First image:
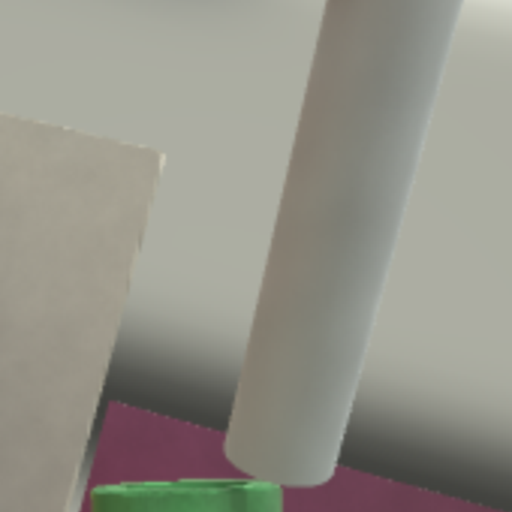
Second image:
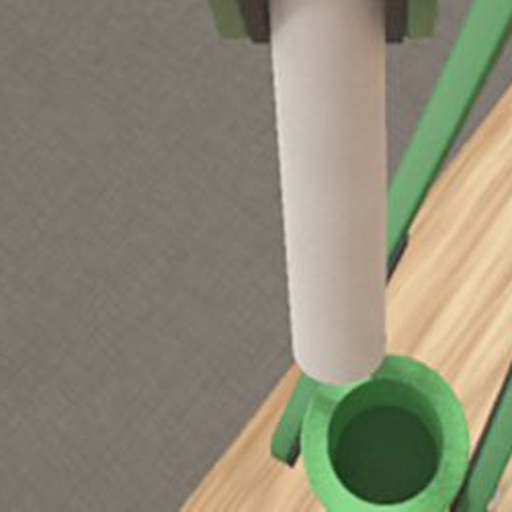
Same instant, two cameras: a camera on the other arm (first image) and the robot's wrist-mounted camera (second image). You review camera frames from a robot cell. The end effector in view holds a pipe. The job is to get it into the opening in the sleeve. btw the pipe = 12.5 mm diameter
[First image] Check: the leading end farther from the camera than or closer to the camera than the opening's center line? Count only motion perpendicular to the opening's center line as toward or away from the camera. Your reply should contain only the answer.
Closer
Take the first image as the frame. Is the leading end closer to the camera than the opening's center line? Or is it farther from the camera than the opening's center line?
Closer
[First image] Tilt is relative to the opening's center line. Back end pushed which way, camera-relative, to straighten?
Away from the camera.
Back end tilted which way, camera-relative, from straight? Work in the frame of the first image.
Toward the camera.
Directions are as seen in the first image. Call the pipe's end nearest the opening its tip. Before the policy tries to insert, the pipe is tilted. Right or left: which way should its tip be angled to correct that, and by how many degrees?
Right, 13 degrees
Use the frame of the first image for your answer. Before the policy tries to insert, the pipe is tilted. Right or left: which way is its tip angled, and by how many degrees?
Left, 13 degrees
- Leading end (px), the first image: (278, 458)
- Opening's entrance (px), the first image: (185, 485)
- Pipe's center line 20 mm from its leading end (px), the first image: (320, 291)
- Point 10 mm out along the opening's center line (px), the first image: (183, 399)
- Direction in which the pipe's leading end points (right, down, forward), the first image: [-0.19, 0.86, 0.48]
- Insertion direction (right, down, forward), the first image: [0.03, 1.00, 0.06]
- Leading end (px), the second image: (340, 345)
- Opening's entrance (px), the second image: (385, 440)
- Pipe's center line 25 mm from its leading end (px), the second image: (334, 207)
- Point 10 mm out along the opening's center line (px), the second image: (384, 430)
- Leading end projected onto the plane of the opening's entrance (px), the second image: (340, 349)
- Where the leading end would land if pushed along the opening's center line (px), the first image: (279, 486)
